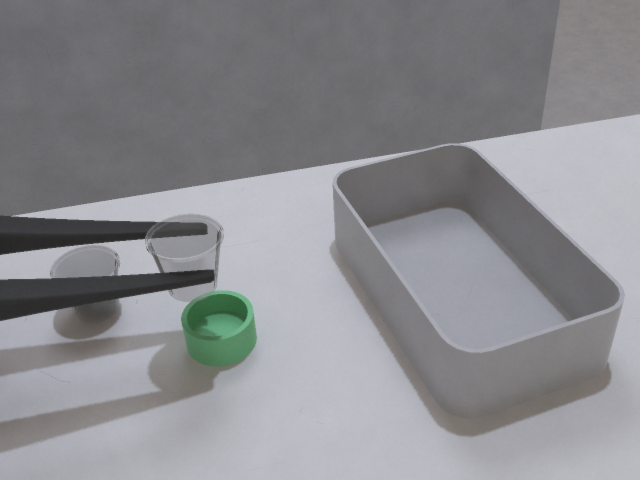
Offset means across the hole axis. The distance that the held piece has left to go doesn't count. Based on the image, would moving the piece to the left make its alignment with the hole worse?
Yes
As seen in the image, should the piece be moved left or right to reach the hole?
Right
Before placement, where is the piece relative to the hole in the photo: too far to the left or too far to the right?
It's too far to the left.
